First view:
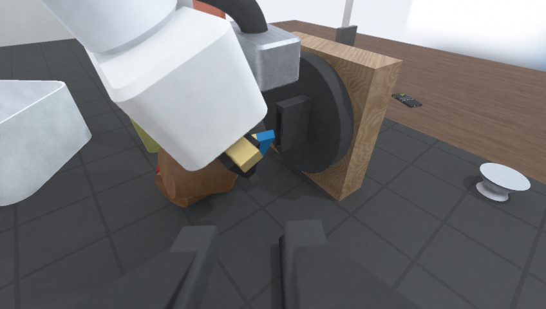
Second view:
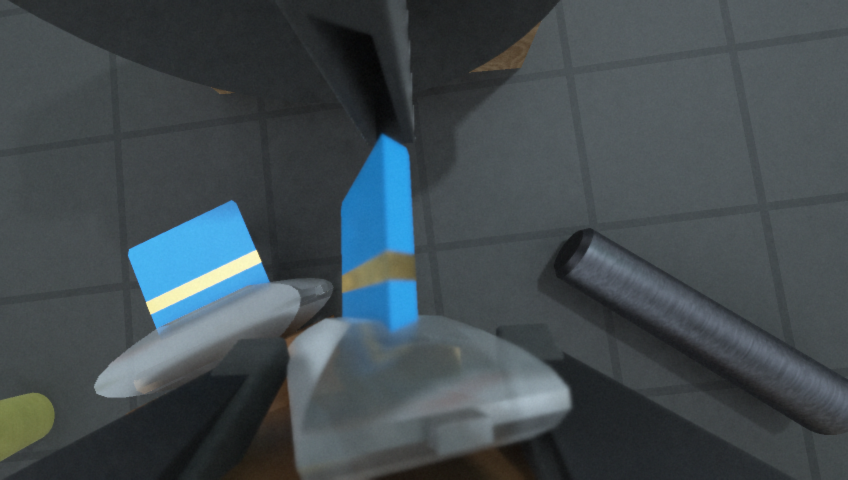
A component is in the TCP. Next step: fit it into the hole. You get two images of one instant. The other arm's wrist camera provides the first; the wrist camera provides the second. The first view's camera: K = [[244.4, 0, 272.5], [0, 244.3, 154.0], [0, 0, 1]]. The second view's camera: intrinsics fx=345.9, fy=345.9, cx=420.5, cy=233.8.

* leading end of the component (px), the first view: (267,145)
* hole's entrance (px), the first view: (278,129)
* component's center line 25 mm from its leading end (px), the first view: (240,152)
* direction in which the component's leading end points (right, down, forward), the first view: [0.79, -0.25, 0.56]
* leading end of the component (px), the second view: (369,177)
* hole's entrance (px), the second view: (372,99)
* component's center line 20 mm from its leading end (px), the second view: (373,286)
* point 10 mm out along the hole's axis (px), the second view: (376,167)
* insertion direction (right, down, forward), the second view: [-0.06, -1.00, 0.07]
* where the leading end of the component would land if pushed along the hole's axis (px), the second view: (367,135)
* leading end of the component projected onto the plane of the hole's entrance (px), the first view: (275,141)

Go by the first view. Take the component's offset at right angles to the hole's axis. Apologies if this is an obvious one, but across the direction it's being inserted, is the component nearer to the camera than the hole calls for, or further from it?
further

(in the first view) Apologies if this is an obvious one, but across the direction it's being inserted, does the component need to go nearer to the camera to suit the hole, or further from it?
nearer

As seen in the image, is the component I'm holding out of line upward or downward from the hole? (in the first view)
downward

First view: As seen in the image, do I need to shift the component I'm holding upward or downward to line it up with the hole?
upward

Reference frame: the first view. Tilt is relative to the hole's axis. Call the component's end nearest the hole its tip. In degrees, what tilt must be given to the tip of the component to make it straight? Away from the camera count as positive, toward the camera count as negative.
-5°

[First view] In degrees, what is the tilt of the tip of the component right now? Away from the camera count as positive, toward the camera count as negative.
+5°

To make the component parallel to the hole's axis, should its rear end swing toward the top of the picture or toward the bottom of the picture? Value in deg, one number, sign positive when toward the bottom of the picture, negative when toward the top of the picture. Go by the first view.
5

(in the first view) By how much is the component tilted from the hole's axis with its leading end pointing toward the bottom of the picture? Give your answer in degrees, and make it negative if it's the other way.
5

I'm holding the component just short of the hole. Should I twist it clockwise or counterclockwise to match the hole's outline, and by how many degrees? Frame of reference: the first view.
Counterclockwise, 25 degrees.

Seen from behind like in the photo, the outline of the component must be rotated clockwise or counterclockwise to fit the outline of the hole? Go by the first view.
counterclockwise

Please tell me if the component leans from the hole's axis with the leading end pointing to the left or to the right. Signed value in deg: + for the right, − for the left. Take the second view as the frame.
1
